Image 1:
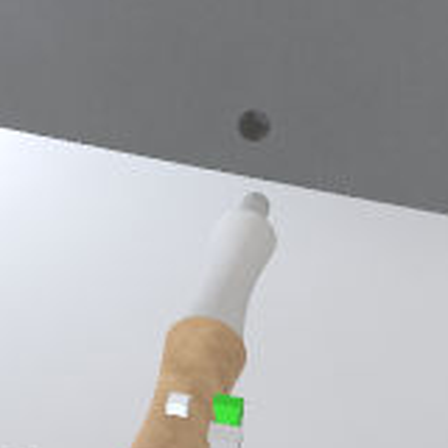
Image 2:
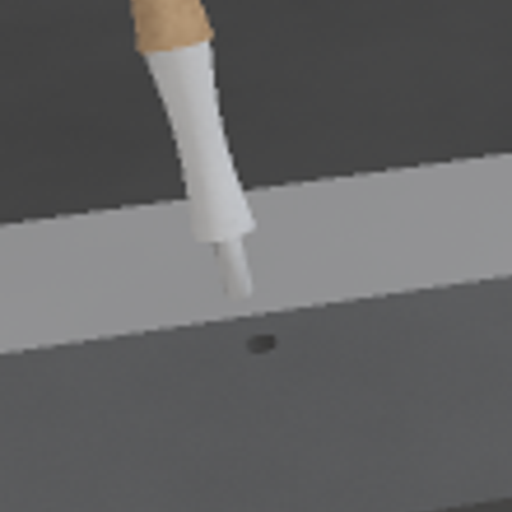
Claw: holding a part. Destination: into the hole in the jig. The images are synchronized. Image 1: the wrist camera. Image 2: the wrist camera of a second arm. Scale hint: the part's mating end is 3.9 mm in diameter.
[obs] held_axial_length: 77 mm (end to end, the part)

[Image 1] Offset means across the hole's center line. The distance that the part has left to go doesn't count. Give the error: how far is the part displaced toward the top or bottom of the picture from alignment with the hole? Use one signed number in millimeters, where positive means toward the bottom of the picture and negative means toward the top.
+10.4 mm
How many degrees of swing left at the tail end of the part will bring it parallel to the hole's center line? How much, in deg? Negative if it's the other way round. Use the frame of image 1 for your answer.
1
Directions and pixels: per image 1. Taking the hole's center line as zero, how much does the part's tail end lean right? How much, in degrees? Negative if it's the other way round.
1
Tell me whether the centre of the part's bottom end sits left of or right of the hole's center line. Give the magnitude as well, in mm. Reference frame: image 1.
right, 0.1 mm
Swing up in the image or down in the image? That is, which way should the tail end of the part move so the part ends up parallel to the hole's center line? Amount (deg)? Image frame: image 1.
up, 12°
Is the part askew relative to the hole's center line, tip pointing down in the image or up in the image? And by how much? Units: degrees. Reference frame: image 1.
up, 12°
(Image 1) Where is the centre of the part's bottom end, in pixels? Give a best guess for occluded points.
(256, 202)
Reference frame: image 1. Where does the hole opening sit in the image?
(254, 125)
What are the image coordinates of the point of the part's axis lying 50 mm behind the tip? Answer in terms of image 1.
(178, 430)
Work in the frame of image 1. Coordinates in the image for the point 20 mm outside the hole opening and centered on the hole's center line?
(218, 163)
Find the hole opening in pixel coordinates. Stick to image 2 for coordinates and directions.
(260, 343)
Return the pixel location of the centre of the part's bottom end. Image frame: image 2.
(240, 295)
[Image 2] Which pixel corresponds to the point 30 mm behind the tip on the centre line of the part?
(186, 83)
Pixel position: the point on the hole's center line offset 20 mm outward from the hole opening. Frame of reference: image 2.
(235, 212)
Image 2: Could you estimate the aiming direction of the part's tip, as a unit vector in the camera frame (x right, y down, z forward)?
[0.15, 0.90, 0.40]
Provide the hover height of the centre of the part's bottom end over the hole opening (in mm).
1.6 mm
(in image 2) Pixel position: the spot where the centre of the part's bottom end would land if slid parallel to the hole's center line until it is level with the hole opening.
(242, 305)
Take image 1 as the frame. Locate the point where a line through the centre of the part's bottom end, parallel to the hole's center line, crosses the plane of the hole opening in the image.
(259, 199)
